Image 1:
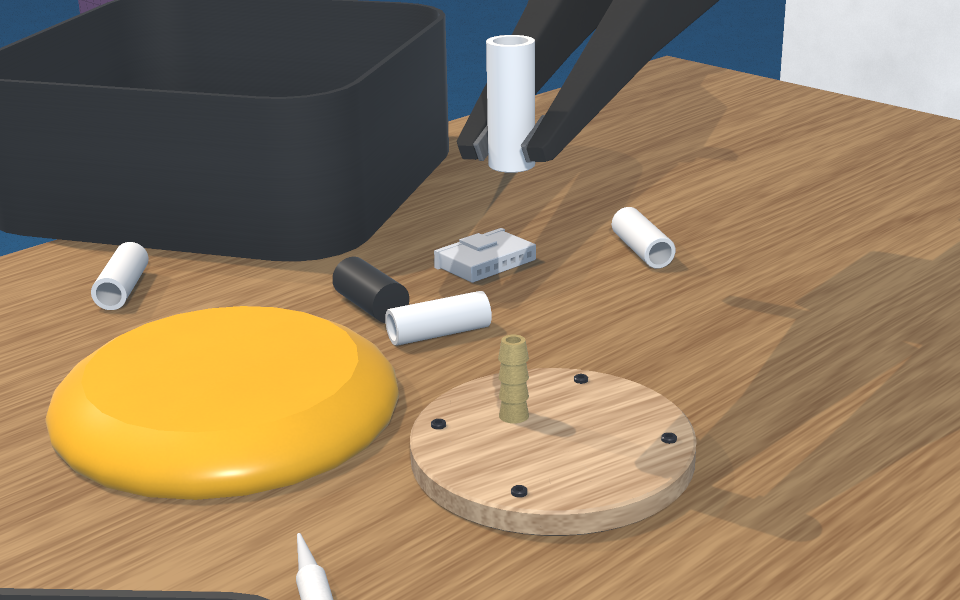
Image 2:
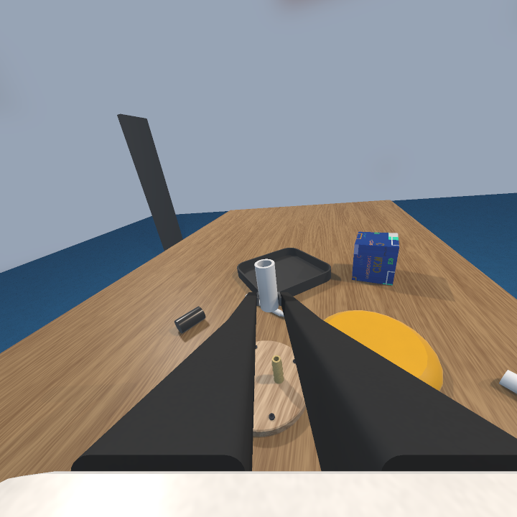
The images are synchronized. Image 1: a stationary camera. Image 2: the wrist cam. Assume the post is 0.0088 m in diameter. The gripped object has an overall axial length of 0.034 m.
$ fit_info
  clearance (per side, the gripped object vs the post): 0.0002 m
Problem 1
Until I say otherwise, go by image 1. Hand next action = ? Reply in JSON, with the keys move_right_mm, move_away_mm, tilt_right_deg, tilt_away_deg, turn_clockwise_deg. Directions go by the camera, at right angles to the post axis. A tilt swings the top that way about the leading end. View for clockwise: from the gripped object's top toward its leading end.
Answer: {"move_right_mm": 0.0, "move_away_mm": 0.0, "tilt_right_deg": 0, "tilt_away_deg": 0, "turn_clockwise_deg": 0}
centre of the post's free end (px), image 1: (513, 339)
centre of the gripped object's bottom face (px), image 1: (511, 165)
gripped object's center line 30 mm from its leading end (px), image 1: (510, 55)
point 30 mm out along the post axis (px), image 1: (512, 242)
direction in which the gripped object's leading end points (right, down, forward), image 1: [0.02, 0.91, 0.41]
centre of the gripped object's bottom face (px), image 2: (269, 306)
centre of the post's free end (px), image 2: (276, 358)
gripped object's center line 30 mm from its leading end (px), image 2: (265, 269)
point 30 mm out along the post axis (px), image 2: (272, 330)
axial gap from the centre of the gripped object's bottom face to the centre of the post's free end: 52 mm
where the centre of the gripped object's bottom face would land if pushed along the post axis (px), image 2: (276, 358)
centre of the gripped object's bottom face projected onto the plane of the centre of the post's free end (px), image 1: (513, 339)
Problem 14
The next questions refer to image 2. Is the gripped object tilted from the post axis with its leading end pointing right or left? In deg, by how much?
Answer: left, 0.3 degrees
